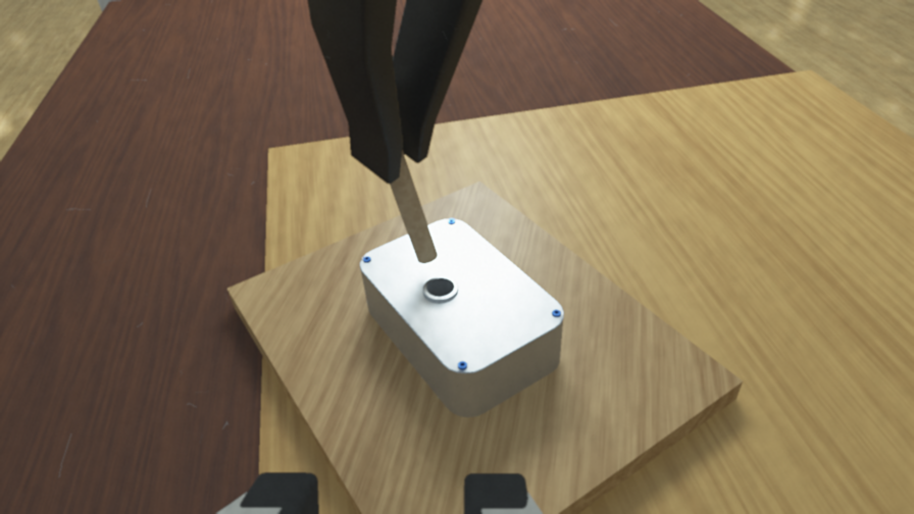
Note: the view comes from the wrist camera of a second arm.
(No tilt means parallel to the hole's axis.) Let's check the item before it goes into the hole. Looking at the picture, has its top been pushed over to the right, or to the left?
Left
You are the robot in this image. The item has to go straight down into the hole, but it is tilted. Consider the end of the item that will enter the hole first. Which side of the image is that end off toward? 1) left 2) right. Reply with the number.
2
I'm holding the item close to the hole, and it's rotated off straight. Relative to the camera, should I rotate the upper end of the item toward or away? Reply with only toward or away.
toward
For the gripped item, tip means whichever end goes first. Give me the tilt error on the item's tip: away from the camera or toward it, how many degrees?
Toward the camera, 7°
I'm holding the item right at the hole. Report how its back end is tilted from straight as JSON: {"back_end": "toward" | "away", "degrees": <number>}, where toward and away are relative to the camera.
{"back_end": "away", "degrees": 7}
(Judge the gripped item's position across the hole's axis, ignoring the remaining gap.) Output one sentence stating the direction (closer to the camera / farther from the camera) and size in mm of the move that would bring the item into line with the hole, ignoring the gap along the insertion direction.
Move it 14 mm closer to the camera.
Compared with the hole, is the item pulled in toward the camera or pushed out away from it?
Pushed out
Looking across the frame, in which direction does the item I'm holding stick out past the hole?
To the left.
